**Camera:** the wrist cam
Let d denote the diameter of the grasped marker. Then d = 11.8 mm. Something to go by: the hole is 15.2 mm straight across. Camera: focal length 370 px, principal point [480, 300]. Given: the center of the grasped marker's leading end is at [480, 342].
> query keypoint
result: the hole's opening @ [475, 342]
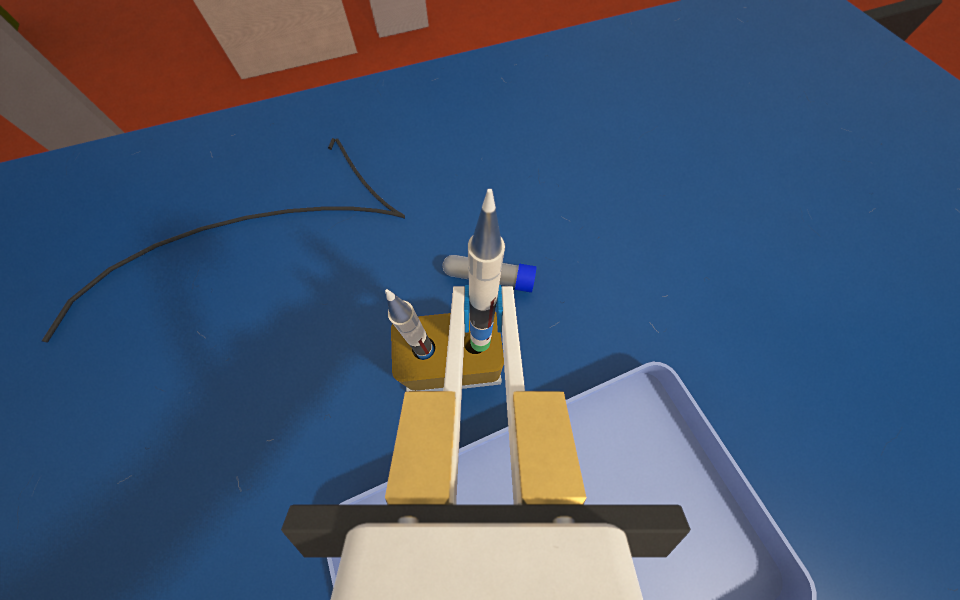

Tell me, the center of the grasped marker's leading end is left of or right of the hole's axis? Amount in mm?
Right, 3.3 mm
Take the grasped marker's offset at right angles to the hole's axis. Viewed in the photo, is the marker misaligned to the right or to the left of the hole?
Right
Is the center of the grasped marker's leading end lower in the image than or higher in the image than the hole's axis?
Lower
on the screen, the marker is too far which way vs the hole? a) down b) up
a
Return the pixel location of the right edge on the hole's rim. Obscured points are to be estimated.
[487, 342]
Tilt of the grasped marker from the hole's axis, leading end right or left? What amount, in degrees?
Left, 1 degree
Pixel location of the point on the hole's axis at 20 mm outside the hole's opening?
[474, 334]
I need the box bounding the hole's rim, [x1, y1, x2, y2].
[463, 331, 486, 354]
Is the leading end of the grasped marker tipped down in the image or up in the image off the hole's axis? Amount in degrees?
Down, 2 degrees
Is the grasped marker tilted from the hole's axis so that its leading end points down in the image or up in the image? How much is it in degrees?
Down, 2 degrees
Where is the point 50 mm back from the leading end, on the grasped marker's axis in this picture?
[482, 313]
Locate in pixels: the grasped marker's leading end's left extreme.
[472, 342]
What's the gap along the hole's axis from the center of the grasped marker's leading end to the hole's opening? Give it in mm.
Hard to tell when looking along the axis: about 0 to 25 mm. A look from the side would settle it.
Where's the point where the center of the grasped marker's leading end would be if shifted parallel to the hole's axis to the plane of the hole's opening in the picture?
[480, 348]
